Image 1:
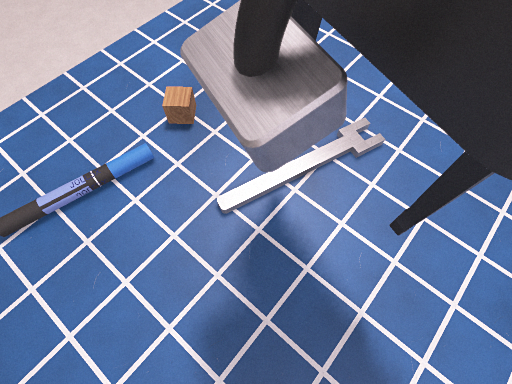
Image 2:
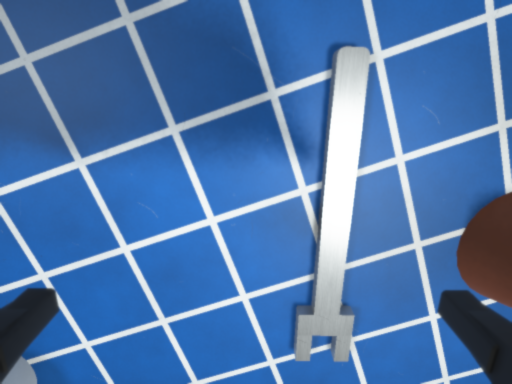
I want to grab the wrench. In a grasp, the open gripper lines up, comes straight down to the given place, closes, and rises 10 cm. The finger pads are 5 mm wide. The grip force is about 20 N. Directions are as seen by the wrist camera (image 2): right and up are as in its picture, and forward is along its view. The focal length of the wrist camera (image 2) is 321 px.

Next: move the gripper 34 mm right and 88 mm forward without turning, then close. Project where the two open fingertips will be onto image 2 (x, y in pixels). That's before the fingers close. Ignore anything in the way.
(219, 245) and (408, 246)

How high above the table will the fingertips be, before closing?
4 mm

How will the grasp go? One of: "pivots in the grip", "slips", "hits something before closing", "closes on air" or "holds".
holds
